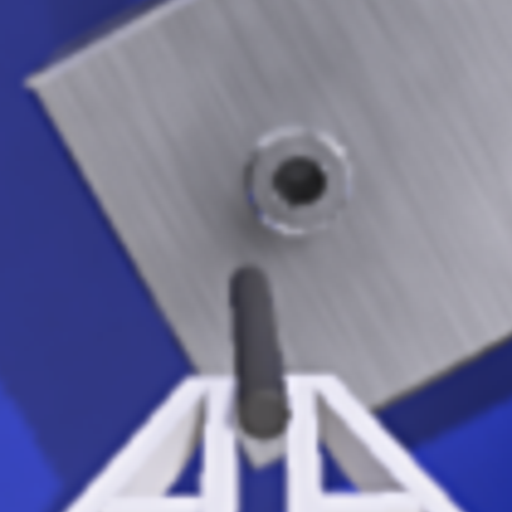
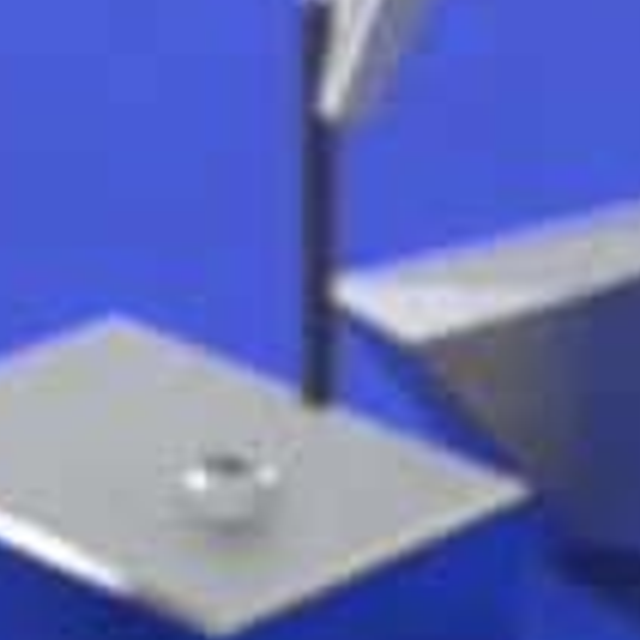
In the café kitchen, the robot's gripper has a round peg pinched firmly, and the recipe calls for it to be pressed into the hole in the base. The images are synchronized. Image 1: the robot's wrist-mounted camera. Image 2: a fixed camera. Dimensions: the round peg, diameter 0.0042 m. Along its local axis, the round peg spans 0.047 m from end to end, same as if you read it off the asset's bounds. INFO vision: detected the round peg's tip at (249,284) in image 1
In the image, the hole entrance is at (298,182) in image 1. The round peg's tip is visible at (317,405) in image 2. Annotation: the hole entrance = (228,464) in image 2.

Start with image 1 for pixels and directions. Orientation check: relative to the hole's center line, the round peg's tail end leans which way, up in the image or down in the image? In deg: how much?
0.7 degrees up
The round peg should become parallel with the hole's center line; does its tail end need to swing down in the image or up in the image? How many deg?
0.7 degrees down
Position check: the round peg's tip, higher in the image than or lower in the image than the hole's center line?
lower
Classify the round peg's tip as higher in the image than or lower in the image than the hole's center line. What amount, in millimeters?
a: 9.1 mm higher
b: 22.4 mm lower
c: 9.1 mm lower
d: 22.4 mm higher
c
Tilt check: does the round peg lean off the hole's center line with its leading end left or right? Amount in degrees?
1.6 degrees left
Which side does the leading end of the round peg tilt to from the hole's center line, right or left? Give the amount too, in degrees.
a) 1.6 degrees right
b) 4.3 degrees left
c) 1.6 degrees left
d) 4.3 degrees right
c
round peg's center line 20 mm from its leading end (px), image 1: (254,332)
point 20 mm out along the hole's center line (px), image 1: (304,219)
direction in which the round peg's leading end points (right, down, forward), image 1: [0.02, -0.09, 1.00]
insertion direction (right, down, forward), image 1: [0.04, -0.10, 0.99]
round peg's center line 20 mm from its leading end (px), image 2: (317,238)
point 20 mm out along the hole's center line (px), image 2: (228,302)
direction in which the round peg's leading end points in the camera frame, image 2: [0.00, 0.85, 0.52]
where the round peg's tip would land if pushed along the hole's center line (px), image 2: (316,474)
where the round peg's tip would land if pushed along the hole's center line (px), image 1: (249,265)
